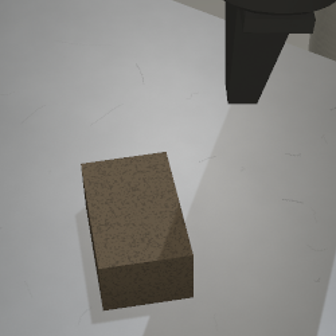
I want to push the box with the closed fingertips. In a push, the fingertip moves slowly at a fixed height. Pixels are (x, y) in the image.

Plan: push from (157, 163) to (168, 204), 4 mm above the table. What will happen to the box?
It slides, and turns clockwise by about 20° (seen from above).

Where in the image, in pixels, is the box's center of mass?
(135, 228)

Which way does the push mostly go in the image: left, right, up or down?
down
